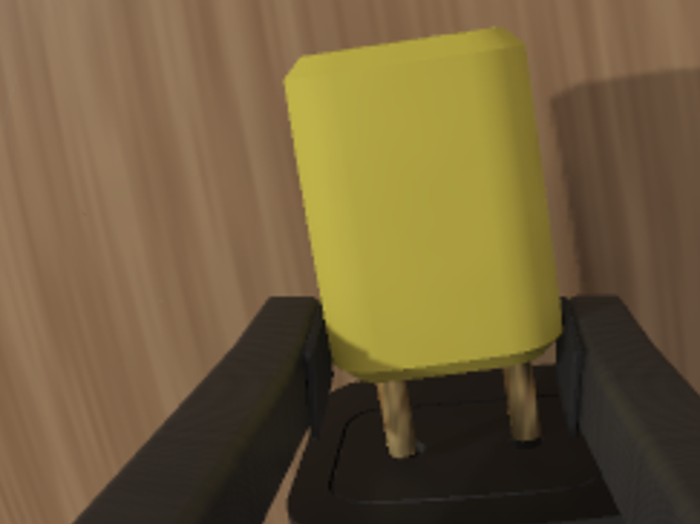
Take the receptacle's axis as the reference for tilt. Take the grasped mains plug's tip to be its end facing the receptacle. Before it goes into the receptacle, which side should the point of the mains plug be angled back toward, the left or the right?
It should be angled back toward the left.
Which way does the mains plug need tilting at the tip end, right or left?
Left
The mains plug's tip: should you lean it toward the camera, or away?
away
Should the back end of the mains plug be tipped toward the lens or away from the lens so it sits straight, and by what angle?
Toward the lens, 2°
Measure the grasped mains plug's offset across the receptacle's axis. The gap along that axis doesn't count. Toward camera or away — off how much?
4.6 mm toward the camera.
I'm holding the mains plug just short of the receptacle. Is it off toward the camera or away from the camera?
It's off toward the camera.
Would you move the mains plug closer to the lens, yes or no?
No
